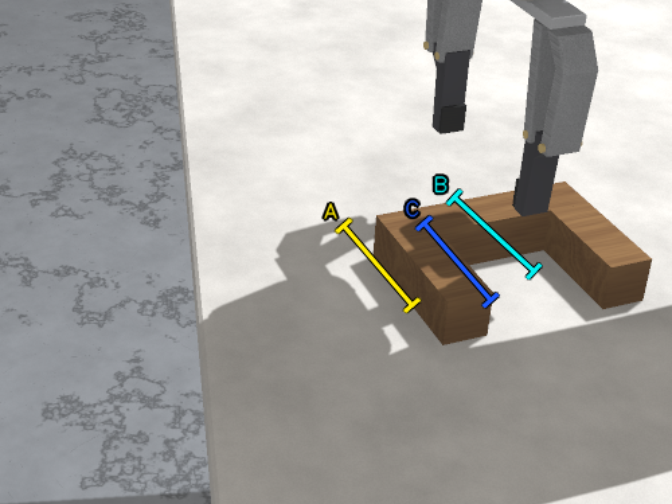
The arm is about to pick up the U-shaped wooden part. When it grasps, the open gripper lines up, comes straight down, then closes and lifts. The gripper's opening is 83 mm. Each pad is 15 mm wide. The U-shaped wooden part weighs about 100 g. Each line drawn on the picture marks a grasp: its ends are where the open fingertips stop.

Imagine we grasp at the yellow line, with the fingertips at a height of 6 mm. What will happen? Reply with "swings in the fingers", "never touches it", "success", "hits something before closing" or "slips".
hits something before closing
